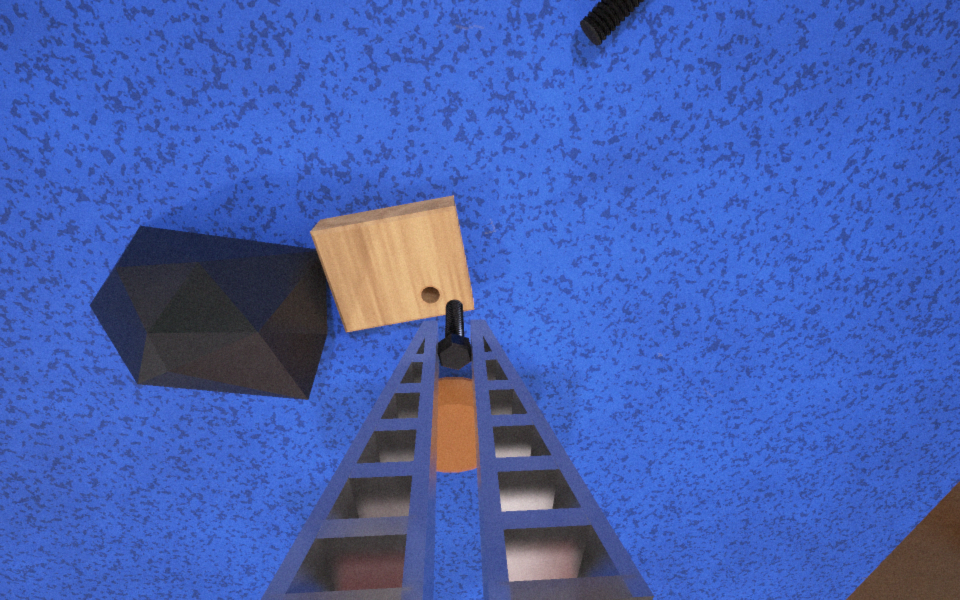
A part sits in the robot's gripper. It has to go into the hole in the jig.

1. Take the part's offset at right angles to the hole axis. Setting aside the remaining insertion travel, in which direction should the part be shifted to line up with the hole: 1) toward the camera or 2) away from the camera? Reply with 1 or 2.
2

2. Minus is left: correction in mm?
-9 mm

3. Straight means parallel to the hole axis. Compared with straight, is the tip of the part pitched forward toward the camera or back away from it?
The tip is pitched forward toward the camera.
